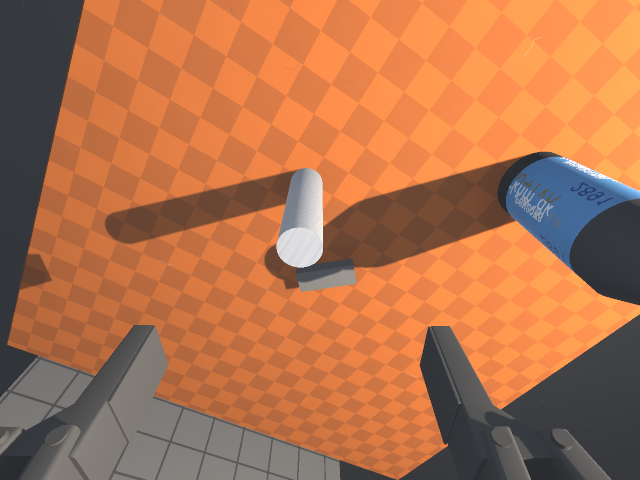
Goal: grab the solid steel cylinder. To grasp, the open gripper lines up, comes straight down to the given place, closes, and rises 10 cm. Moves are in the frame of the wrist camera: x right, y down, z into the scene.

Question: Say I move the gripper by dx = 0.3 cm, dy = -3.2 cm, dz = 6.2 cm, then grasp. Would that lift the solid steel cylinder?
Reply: No.

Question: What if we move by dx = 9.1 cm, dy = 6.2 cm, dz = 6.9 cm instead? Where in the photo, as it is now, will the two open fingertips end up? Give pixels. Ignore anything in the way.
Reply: (376, 415) and (545, 416)

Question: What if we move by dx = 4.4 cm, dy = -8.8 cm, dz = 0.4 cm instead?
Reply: (282, 114) and (536, 114)

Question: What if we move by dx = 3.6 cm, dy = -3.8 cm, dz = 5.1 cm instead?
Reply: (276, 241) and (461, 242)

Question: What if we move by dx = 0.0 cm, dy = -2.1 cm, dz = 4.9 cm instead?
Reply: (207, 274) and (395, 275)
